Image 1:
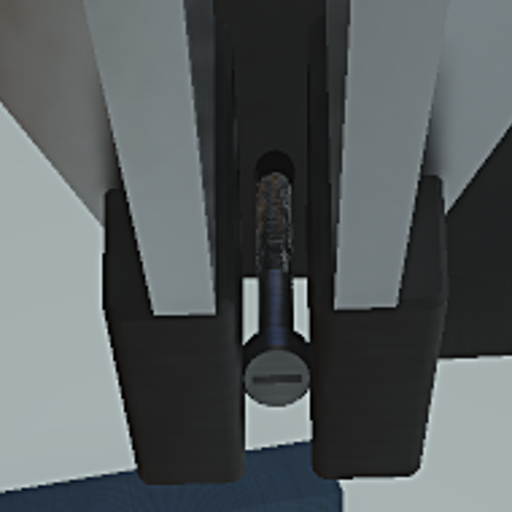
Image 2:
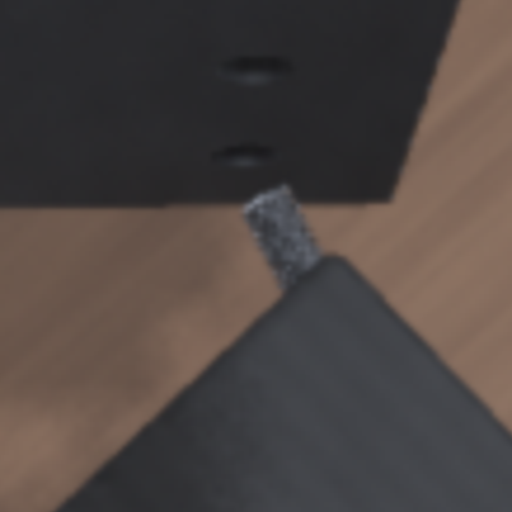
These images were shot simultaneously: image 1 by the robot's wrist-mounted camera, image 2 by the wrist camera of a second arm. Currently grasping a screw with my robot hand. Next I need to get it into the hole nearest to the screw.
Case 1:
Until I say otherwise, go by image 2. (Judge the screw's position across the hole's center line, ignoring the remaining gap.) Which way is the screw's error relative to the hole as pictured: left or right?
Right
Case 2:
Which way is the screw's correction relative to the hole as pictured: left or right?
Left
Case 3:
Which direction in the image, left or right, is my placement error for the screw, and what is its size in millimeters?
Right, 0.9 mm
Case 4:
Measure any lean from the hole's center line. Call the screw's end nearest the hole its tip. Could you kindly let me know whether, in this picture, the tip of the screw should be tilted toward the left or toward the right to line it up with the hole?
The tip should be tilted toward the right.
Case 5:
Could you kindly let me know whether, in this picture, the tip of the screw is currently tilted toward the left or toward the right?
The tip is tilted toward the left.
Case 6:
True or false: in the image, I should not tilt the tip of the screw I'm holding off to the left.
True
